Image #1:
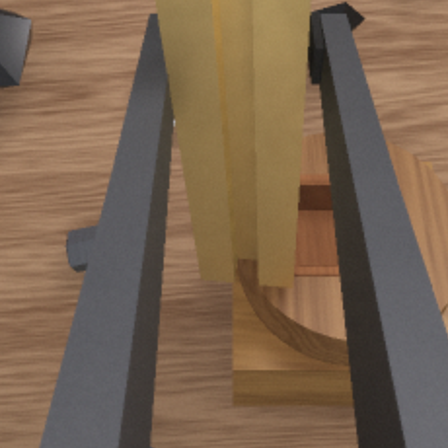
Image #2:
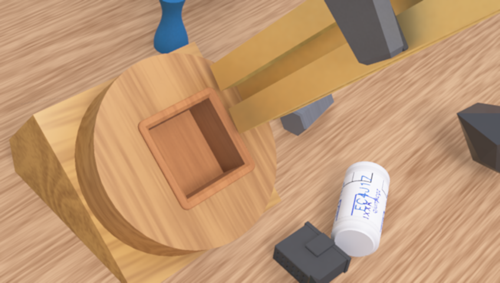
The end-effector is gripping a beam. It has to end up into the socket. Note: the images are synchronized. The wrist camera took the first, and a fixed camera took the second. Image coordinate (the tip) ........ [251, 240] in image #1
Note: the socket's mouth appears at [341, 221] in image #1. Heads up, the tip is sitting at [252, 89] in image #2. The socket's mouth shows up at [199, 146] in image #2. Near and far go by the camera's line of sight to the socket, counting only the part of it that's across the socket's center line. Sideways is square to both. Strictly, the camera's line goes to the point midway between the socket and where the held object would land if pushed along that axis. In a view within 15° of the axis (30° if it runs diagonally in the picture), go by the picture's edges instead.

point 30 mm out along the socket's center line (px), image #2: [236, 127]
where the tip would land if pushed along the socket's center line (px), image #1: [250, 247]
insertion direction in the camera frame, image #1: [0.00, 0.68, 0.73]
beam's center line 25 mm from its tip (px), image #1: [249, 203]
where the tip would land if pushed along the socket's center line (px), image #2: [246, 93]
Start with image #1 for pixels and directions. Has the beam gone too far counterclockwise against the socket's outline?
No
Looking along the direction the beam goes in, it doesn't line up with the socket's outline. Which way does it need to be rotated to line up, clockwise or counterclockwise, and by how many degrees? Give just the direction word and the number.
counterclockwise 6
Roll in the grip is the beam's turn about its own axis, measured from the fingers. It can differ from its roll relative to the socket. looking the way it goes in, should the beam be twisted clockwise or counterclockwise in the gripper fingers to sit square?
counterclockwise
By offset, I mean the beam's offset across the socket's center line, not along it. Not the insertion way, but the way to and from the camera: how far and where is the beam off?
15.7 mm too close to the camera
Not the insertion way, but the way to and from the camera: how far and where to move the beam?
15.7 mm farther from the camera
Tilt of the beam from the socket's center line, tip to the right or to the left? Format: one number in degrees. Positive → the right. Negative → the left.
2
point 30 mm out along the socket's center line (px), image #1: [352, 176]
